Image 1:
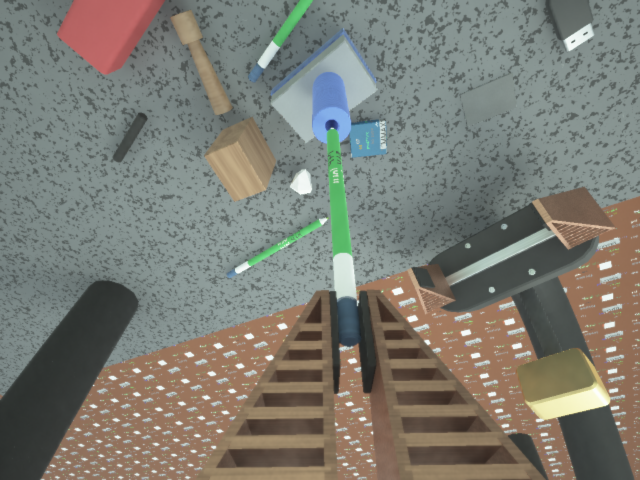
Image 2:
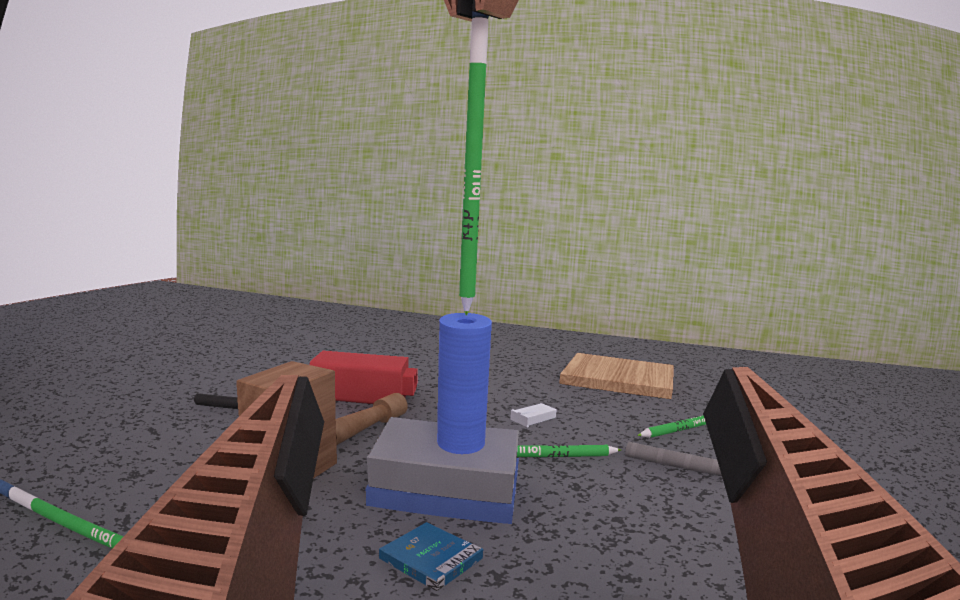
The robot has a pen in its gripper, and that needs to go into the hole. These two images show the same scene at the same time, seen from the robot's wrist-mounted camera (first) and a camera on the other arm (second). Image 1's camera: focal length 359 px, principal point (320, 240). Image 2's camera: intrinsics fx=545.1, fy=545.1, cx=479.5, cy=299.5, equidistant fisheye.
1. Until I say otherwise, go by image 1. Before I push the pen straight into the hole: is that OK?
Yes. It's lined up and straight, so guide it straight in.
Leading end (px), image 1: (332, 127)
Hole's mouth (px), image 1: (331, 126)
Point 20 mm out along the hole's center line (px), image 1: (332, 142)
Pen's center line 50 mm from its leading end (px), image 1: (335, 172)
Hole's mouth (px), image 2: (465, 320)
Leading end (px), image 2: (466, 315)
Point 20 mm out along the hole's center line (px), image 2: (467, 276)
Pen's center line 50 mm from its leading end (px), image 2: (471, 203)
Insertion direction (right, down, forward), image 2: [-0.05, 0.96, 0.26]
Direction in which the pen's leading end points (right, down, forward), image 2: [-0.05, 0.96, 0.26]
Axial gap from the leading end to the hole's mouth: 0.0022 m
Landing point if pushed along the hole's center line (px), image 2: (466, 320)
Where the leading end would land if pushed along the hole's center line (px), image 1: (331, 126)
